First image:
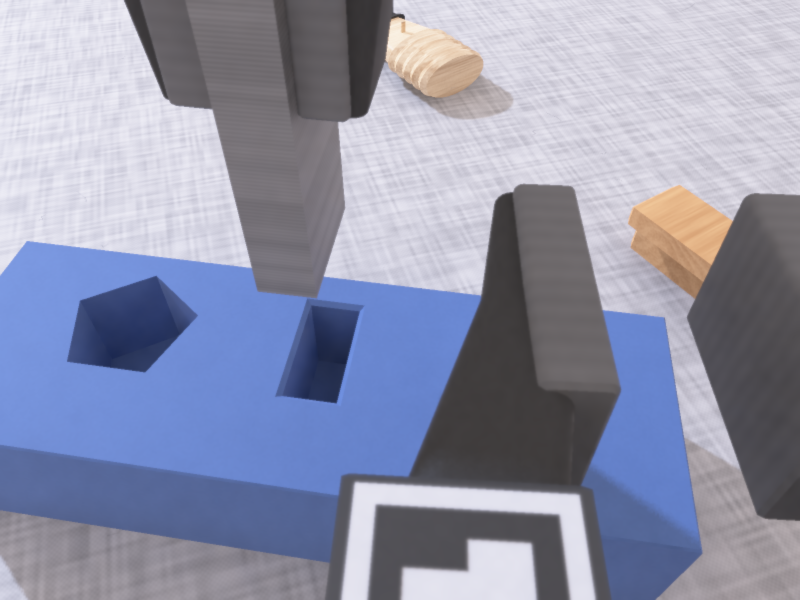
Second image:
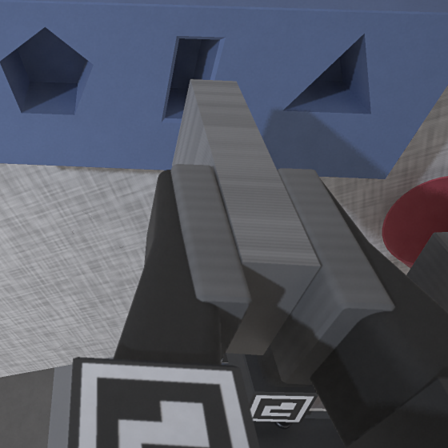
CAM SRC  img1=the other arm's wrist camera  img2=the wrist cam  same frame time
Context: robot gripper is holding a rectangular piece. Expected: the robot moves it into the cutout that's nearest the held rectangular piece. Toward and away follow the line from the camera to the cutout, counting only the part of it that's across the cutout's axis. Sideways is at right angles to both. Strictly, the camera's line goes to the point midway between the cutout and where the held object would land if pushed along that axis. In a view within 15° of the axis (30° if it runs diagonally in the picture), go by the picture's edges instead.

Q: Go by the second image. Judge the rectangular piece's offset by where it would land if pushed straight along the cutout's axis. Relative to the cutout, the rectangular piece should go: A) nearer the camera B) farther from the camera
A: B
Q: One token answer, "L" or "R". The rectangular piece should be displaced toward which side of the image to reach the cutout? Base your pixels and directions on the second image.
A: R
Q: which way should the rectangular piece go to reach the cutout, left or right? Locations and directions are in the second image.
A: right
